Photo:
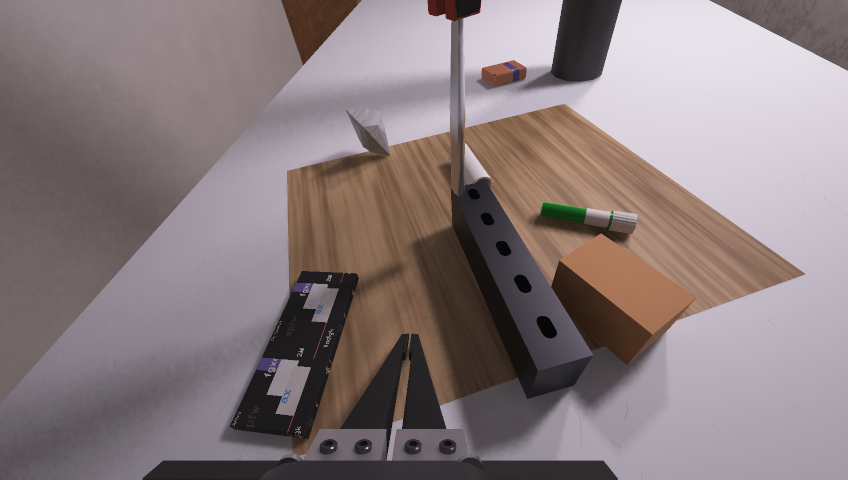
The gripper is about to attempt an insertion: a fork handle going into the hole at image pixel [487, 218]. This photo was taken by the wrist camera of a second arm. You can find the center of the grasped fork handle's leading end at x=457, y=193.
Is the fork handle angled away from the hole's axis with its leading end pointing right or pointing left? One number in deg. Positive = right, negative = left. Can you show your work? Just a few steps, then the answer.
Leading end at x=457, y=193
50 mm back along its center line: x=457, y=123
If it were straight, that would be at x=455, y=121
The difference has a component of 1.8 px right
At about 1.85 px/mm, that's 1.8 / 1.85 = 1.0 mm
Its tail end leans asin(1.0 / 50) = 1° that way, so its leading end points left
Answer: -1
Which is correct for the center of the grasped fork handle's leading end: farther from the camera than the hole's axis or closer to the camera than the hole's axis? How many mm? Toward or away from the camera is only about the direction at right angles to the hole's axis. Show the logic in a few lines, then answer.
Leading end at x=457, y=193, hole at x=487, y=218
Gap along the axis ≈ 8.2 mm
Pushed straight in, it lands at x=458, y=202
Its miss has a component of 15.8 px farther from the camera
Scale that way ≈ 1.04 px/mm
Offset = 15.8 / 1.04 = 15.2 mm
Answer: farther, 15.2 mm
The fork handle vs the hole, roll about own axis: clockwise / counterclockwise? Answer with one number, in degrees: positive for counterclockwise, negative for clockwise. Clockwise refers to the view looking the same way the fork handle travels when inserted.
22
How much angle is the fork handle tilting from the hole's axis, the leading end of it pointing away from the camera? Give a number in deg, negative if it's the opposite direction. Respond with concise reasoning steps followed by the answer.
Leading end at x=457, y=193
50 mm back along its center line: x=457, y=123
If it were straight, that would be at x=455, y=121
The difference has a component of 2.2 px closer to the camera
At about 0.92 px/mm, that's 2.2 / 0.92 = 2.4 mm
Its tail end leans asin(2.4 / 50) = 3° that way, so its leading end points farther from the camera
Answer: 3
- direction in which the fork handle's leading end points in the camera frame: [0.08, 0.65, 0.76]
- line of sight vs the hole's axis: 46 degrees
